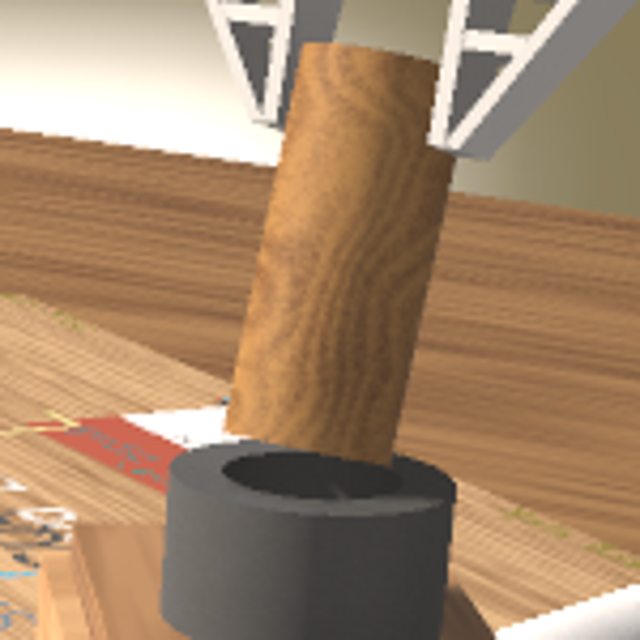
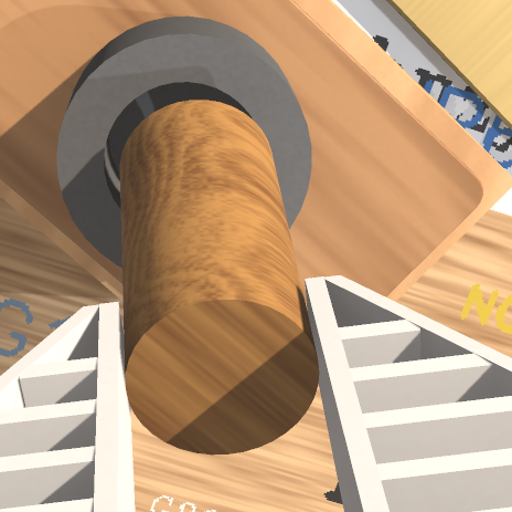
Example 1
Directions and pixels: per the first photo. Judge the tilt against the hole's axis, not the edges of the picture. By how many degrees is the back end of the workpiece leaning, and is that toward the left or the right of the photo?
7°, toward the right.
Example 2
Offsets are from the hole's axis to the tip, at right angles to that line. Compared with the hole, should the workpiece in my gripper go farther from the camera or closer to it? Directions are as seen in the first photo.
It should go closer to the camera.
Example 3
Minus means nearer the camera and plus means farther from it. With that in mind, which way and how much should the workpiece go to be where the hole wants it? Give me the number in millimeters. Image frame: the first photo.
-1 mm
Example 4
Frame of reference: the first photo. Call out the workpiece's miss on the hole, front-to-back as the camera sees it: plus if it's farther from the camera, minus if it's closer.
+1 mm
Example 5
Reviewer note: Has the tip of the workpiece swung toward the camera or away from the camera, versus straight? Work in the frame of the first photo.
The tip has swung 14° toward the camera.
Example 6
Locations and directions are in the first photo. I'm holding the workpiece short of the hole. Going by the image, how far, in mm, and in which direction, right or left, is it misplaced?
1 mm, left
